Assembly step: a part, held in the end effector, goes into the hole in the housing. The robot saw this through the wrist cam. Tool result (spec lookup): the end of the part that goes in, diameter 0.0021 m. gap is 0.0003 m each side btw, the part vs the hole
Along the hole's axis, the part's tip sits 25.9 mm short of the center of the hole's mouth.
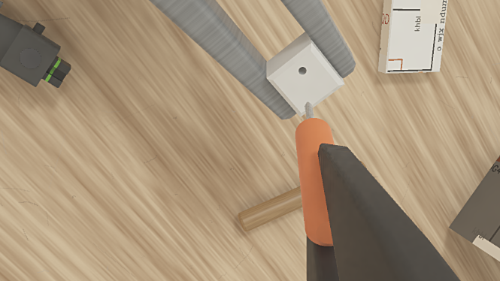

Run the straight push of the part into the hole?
Yes. It's lined up and straight, so push it straight in.
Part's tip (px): (307, 102)
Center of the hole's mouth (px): (302, 70)
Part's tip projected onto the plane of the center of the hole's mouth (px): (302, 71)
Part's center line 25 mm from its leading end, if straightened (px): (314, 141)
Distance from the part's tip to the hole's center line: 0.2 mm
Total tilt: 0°
